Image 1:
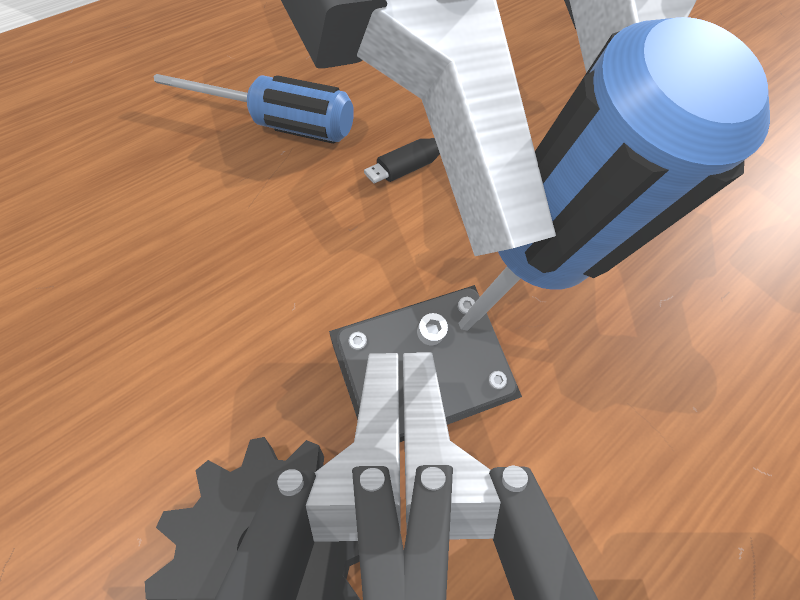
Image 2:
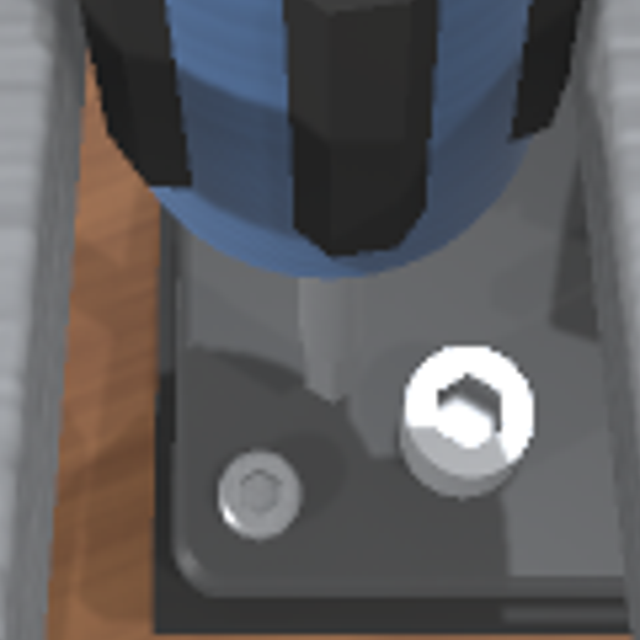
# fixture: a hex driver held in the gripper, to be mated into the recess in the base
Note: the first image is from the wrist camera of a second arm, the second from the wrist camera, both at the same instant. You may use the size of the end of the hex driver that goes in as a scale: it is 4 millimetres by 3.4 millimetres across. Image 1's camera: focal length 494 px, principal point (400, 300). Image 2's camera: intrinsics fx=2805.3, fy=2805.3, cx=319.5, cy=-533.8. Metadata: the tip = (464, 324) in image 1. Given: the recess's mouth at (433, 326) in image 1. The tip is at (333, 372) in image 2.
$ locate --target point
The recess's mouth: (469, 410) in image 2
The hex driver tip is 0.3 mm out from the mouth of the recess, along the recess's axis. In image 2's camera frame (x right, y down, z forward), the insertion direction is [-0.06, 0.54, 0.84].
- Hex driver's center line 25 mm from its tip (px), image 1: (492, 294)
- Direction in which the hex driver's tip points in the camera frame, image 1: [-0.15, 0.34, 0.93]
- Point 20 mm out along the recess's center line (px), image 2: (505, 323)
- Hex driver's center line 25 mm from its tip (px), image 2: (331, 255)
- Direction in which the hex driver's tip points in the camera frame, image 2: [0.01, 0.54, 0.84]
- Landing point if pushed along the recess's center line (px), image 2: (332, 373)
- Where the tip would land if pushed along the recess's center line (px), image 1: (464, 324)
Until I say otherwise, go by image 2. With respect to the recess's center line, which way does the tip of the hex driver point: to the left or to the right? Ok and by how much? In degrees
4 degrees right
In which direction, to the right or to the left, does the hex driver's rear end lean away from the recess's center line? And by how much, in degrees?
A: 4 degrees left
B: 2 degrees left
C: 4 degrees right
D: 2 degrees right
A
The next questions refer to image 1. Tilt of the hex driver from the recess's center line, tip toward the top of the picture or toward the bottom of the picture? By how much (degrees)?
1 degree down
